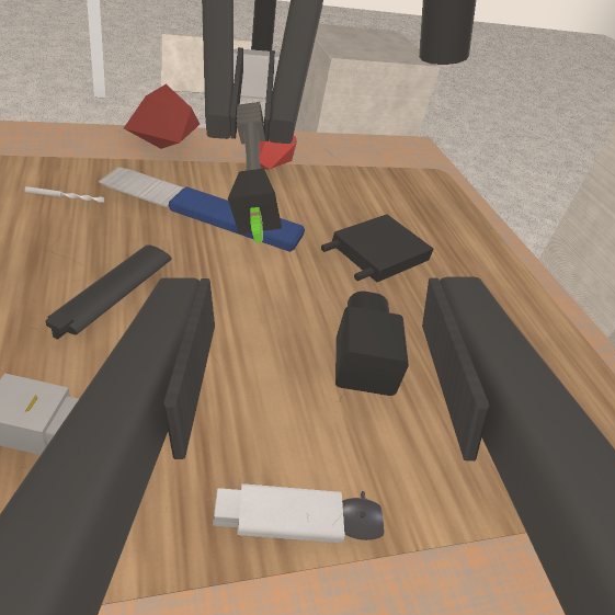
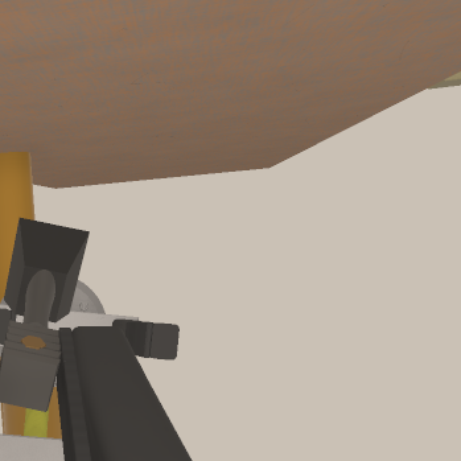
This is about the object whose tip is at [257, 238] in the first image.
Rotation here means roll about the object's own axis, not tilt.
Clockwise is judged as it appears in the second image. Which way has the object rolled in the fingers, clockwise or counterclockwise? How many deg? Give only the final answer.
Clockwise, 10°
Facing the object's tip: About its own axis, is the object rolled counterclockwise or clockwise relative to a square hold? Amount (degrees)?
Counterclockwise, 10°
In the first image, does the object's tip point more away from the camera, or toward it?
Toward
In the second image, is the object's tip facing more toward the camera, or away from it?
Away
